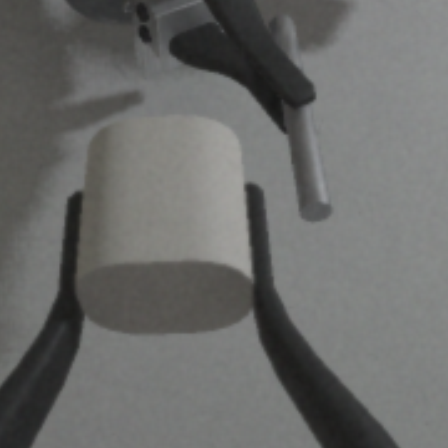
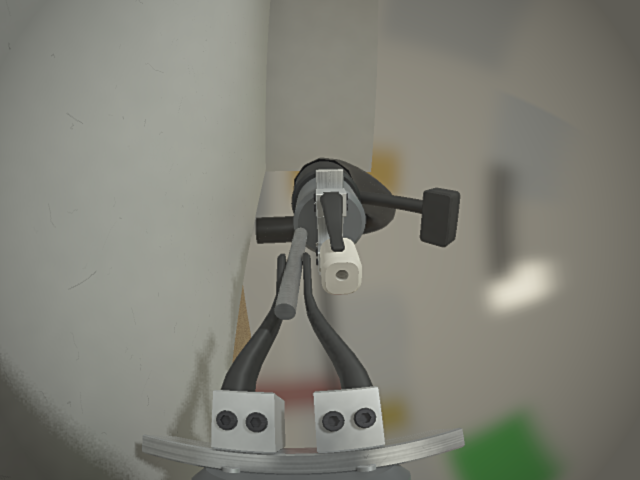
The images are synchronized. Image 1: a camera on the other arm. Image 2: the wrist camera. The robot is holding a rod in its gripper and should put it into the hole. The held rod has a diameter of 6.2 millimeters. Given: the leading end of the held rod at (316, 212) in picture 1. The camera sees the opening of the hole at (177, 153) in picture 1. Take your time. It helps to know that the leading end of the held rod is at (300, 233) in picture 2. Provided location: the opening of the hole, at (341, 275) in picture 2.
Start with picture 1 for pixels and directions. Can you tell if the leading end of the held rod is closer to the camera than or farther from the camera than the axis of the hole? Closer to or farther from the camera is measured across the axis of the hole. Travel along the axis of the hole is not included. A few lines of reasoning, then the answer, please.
Picture 1: leading end at (316, 212), hole at (177, 153)
Picture 2: leading end at (300, 233), hole at (341, 275)
Let g be the gap along the axis, d the offset away from picture 1's camera, and s the offset to the right in picture 1
s ≈ 22.9 mm
In picture 1 it looks -11.3 mm out along the axis: 0.77 g - 0.64 d + 0.09 s = -11.3
In picture 2 it looks -15.5 mm across the axis (right is positive): -0.97 d + 0.26 s = -15.5
Solving: g = 1.0 mm, d = 22.1 mm
=> Farther

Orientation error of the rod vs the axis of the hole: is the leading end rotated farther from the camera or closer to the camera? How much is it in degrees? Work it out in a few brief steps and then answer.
Leading end at (316, 212)
50 mm back along its center line: (285, 45)
If it were straight, that would be at (285, 39)
The difference has a component of 6.5 px farther from the camera
At about 3.15 px/mm, that's 6.5 / 3.15 = 2.1 mm
Its back end leans asin(2.1 / 50) = 2° that way, so its leading end points closer to the camera
=> 2° closer
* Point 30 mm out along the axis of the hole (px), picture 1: (176, 34)
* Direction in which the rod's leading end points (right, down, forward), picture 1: [0.05, 0.73, -0.68]
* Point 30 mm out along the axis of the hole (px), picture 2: (348, 311)
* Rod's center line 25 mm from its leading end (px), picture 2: (295, 258)
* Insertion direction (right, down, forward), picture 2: [-0.03, -0.40, 0.91]
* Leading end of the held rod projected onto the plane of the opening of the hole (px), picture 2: (300, 233)
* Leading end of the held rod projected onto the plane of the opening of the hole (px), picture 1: (316, 216)

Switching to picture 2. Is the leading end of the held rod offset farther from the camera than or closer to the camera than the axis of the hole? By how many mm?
25.6 mm closer

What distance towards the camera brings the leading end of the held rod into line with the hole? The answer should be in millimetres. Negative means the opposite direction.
-25.6
